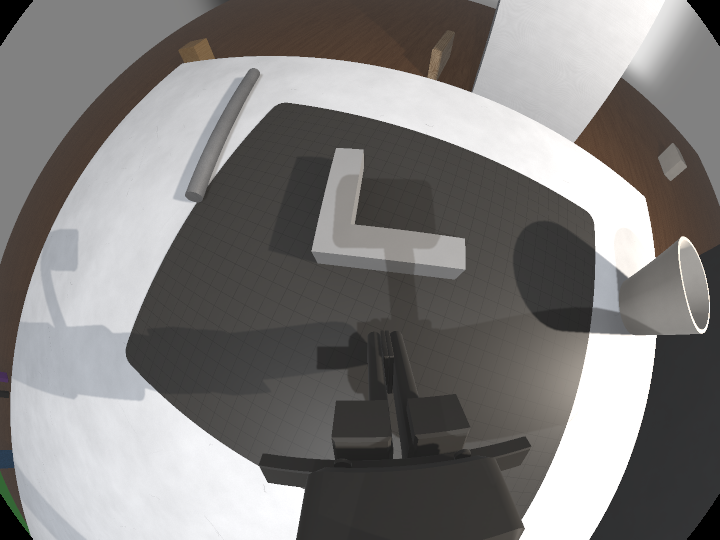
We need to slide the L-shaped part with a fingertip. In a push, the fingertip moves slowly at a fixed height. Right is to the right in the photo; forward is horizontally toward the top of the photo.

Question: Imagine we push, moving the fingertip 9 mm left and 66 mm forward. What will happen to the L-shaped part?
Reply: It slides along with almost no turn.
